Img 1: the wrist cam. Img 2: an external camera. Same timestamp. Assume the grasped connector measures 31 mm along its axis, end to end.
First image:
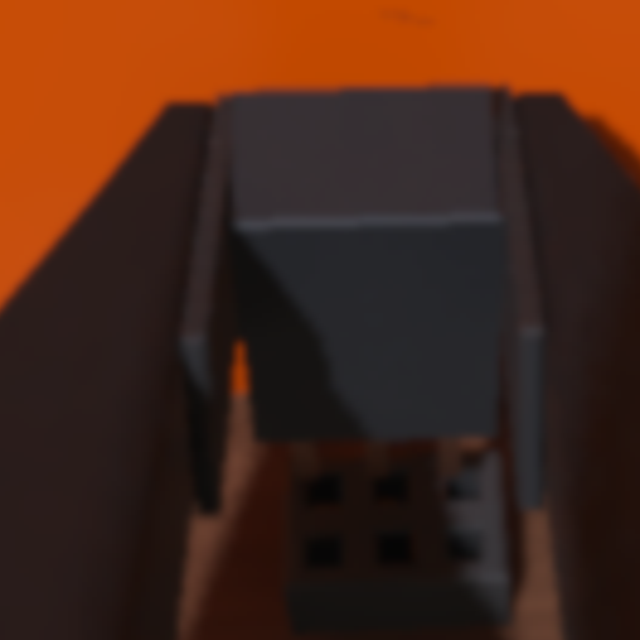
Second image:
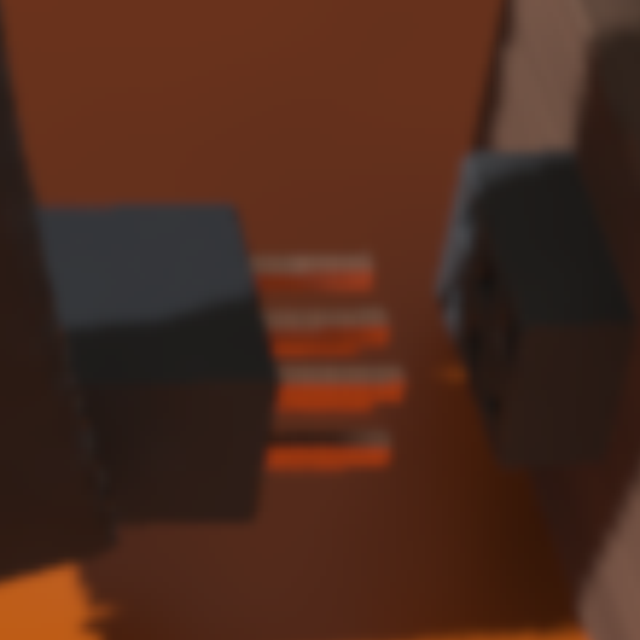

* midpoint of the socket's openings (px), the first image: (393, 516)
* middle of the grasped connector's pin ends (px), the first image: (377, 438)
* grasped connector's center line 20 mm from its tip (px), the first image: (369, 265)
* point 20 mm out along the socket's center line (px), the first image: (373, 355)
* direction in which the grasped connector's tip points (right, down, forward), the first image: [0.03, 0.69, 0.72]
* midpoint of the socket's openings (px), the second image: (478, 310)
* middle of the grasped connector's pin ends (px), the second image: (377, 359)
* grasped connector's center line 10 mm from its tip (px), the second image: (213, 362)
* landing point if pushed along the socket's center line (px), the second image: (473, 355)
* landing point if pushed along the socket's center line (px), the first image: (383, 482)

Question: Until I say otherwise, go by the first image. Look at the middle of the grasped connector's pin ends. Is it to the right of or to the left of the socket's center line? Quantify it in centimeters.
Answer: 0.05 cm left

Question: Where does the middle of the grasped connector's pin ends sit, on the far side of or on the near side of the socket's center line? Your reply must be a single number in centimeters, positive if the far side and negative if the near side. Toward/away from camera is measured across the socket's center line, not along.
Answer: 0.30

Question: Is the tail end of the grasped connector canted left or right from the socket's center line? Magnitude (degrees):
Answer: 3° right

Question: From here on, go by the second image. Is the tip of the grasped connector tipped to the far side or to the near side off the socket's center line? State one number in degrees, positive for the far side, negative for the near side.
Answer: -2

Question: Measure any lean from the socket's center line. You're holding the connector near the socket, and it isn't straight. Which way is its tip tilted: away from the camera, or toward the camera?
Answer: toward
